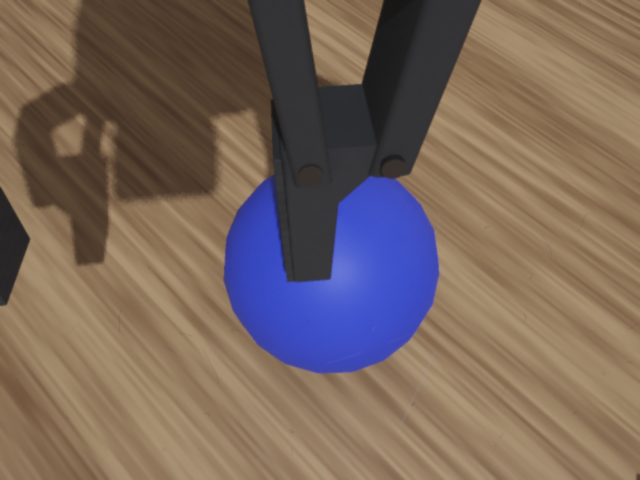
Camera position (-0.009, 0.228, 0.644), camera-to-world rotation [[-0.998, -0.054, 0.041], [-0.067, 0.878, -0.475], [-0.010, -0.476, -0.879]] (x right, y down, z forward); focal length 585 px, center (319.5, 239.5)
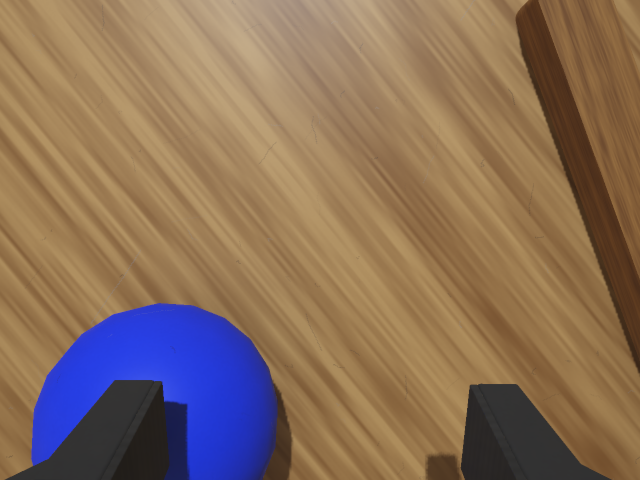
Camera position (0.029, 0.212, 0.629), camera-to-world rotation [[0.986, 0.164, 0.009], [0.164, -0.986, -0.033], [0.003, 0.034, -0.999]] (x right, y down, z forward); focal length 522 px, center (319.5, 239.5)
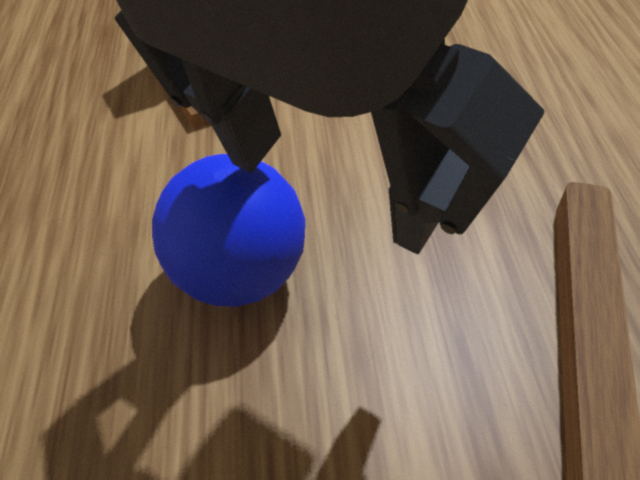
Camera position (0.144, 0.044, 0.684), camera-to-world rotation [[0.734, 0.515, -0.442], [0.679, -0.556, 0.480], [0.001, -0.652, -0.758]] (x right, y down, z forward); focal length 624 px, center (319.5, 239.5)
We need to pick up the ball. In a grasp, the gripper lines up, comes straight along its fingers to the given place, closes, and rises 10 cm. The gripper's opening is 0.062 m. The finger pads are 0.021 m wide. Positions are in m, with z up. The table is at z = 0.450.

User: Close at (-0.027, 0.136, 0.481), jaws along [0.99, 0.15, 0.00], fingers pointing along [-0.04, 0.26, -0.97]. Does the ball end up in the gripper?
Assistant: No
